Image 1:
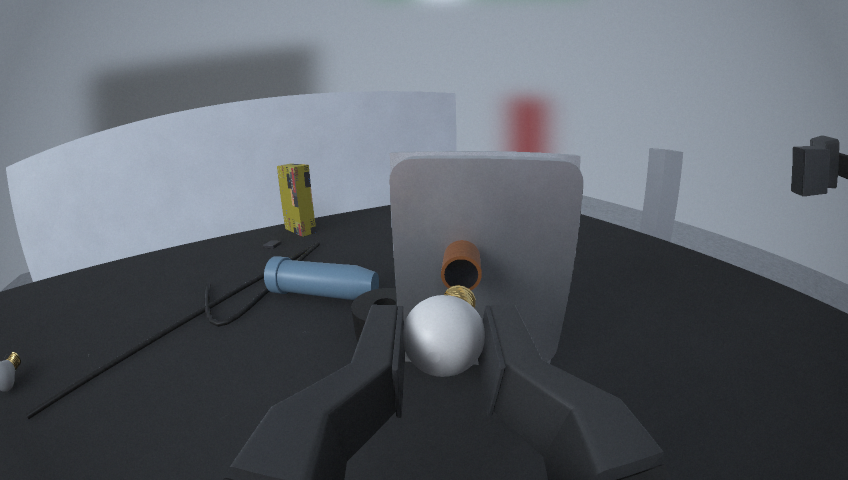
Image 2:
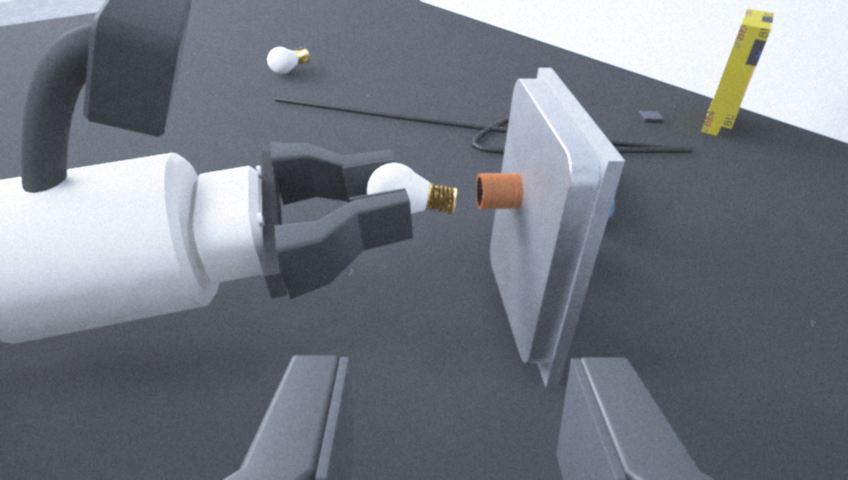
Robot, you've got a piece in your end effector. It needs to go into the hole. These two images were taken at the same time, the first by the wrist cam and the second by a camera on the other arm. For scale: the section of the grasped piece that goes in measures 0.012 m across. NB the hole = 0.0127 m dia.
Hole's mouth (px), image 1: (461, 274)
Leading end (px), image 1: (459, 300)
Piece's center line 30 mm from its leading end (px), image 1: (440, 343)
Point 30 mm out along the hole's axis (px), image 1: (459, 320)
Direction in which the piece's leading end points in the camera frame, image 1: [0.27, -0.21, 0.94]
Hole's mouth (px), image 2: (479, 191)
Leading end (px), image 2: (454, 201)
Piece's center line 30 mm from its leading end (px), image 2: (385, 189)
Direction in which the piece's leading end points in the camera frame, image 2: [0.98, 0.17, 0.08]
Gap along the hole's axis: 10 mm
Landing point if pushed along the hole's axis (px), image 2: (478, 201)
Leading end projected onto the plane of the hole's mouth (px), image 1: (460, 286)
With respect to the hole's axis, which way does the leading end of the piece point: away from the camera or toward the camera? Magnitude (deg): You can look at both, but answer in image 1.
Away, 8 degrees
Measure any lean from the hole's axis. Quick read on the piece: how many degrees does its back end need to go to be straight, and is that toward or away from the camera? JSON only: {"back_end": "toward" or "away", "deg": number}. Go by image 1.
{"back_end": "away", "deg": 8}
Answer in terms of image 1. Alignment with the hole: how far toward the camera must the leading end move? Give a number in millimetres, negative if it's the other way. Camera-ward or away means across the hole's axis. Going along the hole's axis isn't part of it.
+5
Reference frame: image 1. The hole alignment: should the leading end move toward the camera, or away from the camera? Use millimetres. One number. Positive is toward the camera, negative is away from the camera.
+5
